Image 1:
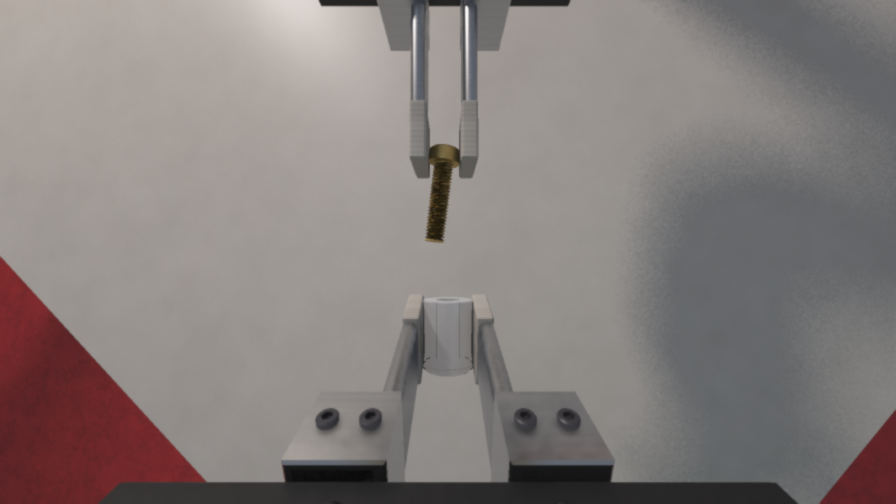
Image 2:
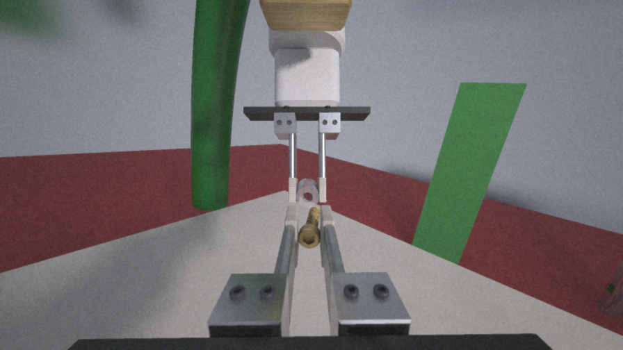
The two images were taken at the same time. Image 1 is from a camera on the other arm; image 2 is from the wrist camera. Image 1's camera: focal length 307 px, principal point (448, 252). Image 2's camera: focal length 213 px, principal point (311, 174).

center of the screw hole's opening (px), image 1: (448, 299)
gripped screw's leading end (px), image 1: (434, 241)
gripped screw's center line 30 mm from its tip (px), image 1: (443, 166)
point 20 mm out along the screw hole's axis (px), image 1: (448, 246)
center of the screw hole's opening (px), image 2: (307, 197)
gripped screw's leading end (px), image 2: (314, 211)
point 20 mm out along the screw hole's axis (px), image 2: (307, 207)
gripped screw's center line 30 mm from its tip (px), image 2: (310, 232)
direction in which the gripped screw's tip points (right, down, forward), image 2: [0.11, -0.24, 0.97]
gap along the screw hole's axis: 22.1 mm
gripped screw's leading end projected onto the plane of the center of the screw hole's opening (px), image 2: (314, 200)
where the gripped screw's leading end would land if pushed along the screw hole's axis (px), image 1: (434, 298)

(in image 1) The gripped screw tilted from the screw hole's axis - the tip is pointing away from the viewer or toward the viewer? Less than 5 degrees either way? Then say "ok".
ok

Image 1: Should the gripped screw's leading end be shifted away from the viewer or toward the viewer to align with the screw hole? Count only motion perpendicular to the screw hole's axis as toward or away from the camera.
toward

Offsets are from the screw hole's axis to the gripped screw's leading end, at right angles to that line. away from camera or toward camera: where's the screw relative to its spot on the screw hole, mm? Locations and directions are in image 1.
away from camera, 2.7 mm

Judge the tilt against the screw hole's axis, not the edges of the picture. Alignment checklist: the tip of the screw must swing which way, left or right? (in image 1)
right

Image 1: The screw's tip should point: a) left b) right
b

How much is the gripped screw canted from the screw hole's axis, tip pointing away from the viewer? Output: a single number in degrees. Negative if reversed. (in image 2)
+0.5
